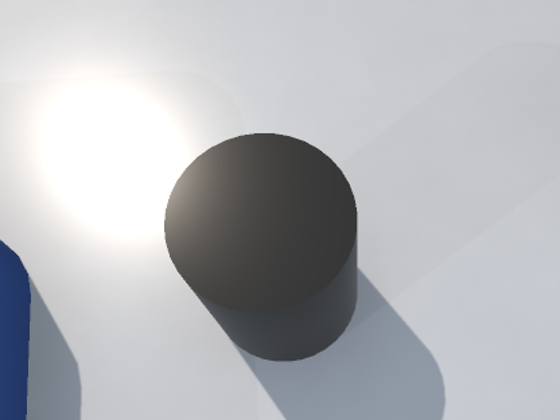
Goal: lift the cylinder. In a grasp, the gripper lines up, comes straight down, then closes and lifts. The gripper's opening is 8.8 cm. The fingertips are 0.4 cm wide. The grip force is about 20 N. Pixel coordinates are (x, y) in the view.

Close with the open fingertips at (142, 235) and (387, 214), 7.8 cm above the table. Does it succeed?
Yes.
